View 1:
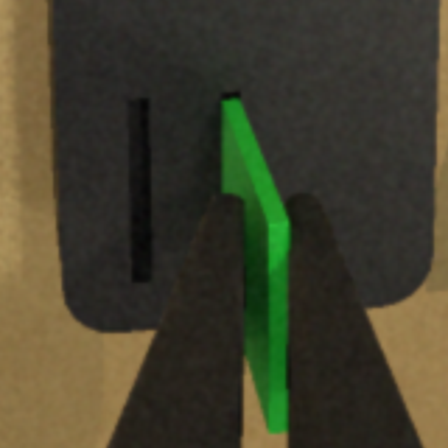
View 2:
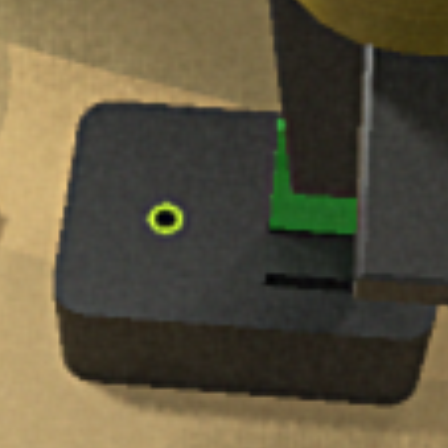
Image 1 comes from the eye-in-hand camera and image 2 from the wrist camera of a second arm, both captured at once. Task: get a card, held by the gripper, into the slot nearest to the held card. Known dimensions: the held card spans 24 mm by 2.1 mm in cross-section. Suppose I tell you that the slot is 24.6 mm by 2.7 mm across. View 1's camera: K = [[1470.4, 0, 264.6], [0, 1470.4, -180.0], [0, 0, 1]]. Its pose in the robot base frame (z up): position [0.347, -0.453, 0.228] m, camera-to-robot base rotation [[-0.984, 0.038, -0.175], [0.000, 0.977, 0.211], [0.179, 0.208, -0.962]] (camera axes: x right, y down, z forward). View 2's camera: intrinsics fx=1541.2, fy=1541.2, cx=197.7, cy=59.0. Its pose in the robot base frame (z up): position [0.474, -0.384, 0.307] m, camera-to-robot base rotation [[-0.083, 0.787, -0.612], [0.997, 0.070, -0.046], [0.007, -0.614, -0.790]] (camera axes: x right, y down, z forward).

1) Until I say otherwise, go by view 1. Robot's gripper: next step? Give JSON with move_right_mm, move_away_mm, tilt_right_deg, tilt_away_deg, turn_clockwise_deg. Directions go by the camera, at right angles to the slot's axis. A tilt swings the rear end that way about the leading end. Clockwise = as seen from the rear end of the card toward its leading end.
{"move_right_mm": 0.2, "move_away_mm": 0.1, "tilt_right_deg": 0, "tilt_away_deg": 0, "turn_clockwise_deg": 0}
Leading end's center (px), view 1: (230, 190)
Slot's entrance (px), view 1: (230, 184)
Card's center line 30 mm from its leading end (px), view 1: (275, 320)
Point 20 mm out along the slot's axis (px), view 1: (258, 264)
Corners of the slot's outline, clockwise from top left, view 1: (219, 92), (241, 91), (241, 273), (220, 275)
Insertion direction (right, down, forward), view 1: [-0.18, -0.21, 0.96]
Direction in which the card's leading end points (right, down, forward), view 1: [-0.18, -0.21, 0.96]
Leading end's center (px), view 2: (334, 228)
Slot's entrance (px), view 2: (334, 231)
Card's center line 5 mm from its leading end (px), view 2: (336, 214)
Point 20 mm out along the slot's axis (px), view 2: (342, 171)
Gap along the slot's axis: 1.5 mm
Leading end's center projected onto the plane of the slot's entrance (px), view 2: (334, 232)
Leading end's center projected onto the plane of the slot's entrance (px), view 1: (228, 184)
